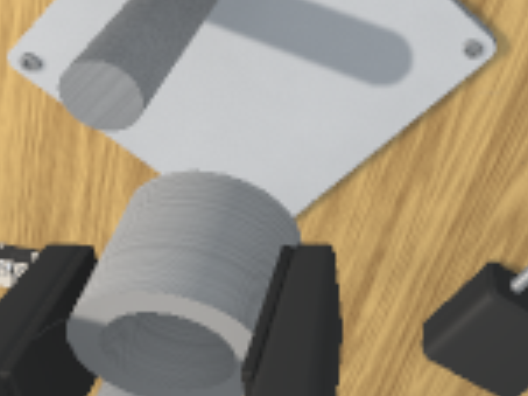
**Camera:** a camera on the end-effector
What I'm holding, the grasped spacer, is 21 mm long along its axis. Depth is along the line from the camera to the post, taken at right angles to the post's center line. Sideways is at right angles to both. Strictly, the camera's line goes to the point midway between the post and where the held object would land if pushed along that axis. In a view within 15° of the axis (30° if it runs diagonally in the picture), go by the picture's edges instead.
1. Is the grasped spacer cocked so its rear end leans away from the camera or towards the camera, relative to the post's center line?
away

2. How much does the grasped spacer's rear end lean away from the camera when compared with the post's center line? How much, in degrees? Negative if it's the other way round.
8

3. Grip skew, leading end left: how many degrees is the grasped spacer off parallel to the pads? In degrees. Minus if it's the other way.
-2

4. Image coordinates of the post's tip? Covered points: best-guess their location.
[101, 96]

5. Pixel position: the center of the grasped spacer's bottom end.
[215, 230]

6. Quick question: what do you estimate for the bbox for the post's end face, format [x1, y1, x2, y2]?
[58, 60, 143, 131]

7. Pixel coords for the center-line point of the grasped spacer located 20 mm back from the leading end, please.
[171, 347]

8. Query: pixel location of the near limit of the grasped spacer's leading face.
[252, 182]

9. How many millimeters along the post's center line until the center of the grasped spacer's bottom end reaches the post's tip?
36.7 mm

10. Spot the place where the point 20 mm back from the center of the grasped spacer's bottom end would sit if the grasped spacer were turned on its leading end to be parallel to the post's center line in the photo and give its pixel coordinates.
[172, 333]

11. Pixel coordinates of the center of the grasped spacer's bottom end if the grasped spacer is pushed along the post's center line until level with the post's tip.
[269, 103]

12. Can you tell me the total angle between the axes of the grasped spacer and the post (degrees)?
8°
